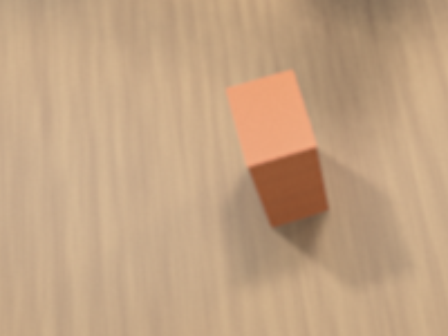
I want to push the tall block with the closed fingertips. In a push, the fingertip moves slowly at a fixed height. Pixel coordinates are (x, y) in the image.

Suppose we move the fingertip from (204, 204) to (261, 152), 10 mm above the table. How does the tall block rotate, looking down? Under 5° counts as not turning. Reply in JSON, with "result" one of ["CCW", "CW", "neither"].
{"result": "CW"}
